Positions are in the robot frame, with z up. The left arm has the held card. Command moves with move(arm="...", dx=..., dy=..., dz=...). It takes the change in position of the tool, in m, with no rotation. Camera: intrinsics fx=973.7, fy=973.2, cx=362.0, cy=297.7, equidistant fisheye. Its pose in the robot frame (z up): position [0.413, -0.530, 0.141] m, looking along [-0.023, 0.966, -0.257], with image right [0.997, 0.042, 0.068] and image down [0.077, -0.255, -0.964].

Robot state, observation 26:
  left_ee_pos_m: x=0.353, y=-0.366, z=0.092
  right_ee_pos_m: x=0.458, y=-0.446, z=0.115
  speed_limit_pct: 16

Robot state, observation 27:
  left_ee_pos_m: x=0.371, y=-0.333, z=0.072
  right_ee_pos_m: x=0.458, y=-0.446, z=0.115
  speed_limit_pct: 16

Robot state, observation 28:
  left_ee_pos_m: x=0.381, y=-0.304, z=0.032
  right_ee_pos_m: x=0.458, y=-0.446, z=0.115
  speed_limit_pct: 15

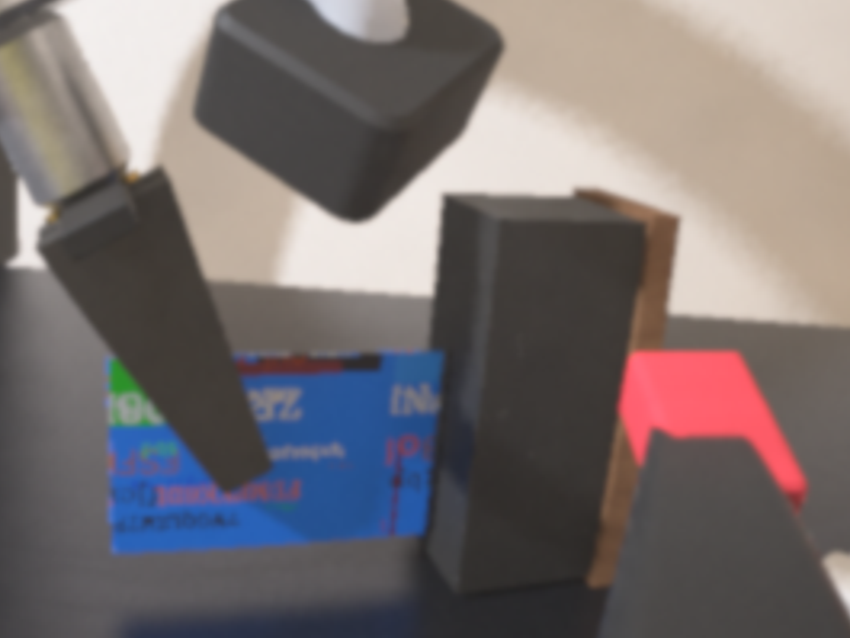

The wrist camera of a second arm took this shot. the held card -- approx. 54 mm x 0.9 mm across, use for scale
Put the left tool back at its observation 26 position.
move(arm="left", dx=-0.028, dy=-0.062, dz=0.060)
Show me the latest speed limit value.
15%
